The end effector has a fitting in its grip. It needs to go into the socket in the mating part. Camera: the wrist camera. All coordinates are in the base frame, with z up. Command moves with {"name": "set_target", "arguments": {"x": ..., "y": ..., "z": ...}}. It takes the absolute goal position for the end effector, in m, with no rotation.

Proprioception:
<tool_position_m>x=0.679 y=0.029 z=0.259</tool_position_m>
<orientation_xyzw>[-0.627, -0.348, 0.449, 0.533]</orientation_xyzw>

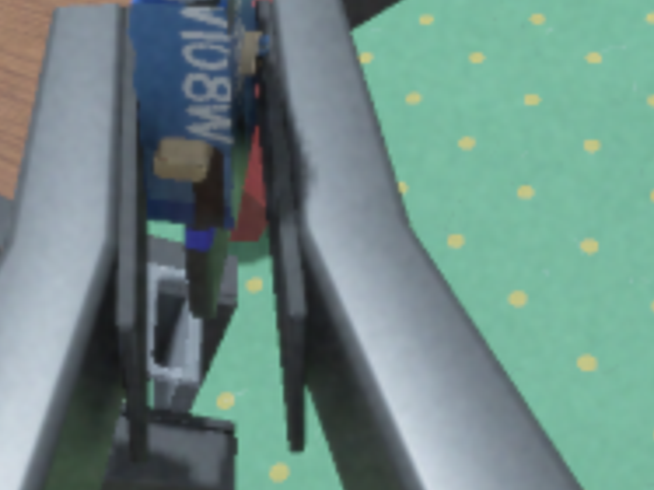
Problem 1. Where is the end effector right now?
x=0.679 y=0.029 z=0.259
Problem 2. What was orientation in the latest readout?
[-0.627, -0.348, 0.449, 0.533]
